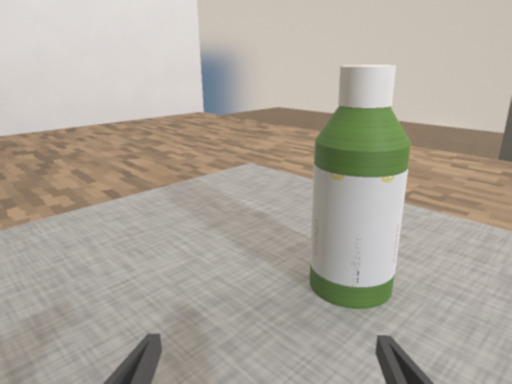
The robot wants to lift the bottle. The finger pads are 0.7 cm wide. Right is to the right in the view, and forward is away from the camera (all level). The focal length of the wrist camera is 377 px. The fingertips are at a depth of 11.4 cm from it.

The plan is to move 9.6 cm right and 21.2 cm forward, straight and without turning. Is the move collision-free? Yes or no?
No

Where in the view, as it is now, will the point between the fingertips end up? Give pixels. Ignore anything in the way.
(375, 159)

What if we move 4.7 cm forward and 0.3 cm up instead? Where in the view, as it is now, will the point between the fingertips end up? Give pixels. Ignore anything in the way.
(264, 257)

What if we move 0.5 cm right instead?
(283, 343)
